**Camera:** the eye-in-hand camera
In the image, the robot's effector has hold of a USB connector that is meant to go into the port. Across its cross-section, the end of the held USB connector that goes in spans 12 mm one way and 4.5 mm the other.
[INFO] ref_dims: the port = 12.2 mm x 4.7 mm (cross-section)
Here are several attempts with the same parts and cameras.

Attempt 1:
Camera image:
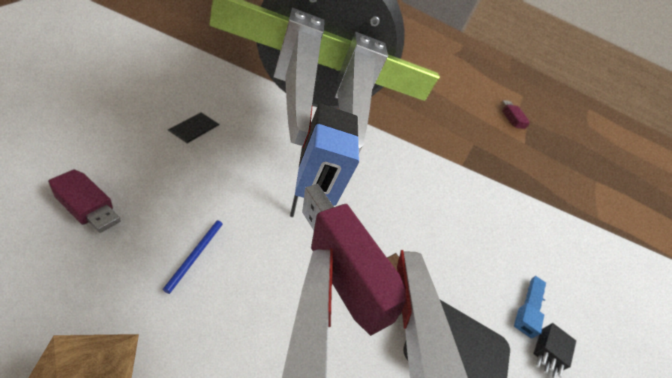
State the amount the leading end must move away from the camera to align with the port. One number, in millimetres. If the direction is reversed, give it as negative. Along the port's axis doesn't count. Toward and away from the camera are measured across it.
1
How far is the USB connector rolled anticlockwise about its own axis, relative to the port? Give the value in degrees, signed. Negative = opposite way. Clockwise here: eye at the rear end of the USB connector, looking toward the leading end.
12
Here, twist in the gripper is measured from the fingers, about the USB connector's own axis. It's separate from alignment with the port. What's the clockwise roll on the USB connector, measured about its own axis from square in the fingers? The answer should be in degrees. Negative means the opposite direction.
9
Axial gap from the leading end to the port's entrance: 11 mm

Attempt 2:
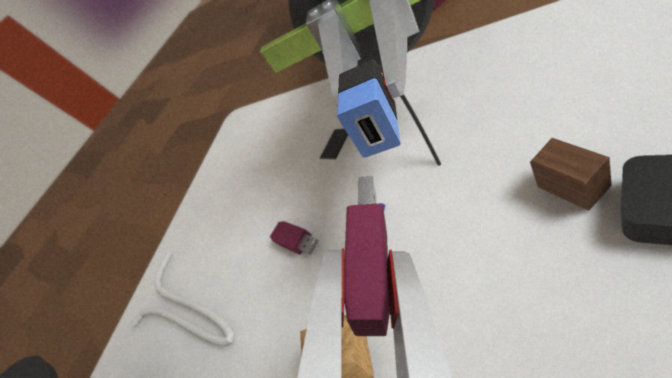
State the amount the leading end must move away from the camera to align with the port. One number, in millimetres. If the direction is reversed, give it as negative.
-1
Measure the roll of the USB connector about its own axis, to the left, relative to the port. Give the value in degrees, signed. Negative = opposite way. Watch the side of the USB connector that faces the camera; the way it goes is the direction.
-17
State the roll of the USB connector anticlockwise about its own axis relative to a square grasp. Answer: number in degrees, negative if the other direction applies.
11
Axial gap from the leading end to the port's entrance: 27 mm

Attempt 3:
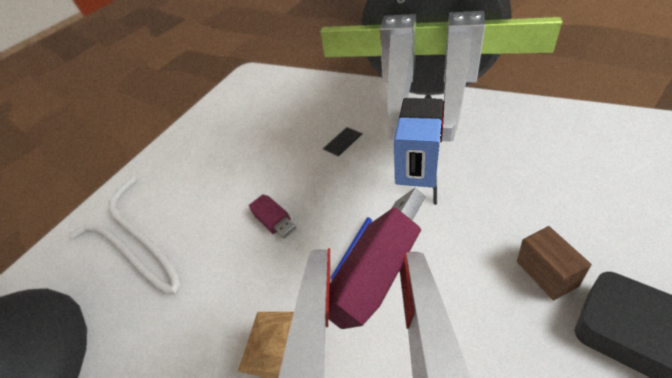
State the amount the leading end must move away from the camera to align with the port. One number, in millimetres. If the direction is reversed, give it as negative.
8
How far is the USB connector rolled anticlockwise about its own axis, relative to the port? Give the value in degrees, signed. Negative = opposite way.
-35
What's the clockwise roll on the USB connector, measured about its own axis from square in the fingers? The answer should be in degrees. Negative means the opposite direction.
24
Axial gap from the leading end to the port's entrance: 25 mm

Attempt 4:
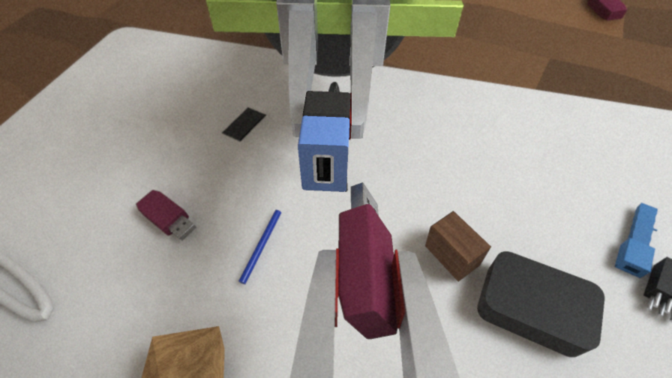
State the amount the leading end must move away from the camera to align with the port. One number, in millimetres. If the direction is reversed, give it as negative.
-3
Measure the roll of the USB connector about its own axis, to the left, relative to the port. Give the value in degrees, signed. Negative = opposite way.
29
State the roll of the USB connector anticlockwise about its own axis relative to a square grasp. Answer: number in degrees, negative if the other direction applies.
29
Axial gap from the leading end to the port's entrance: 8 mm
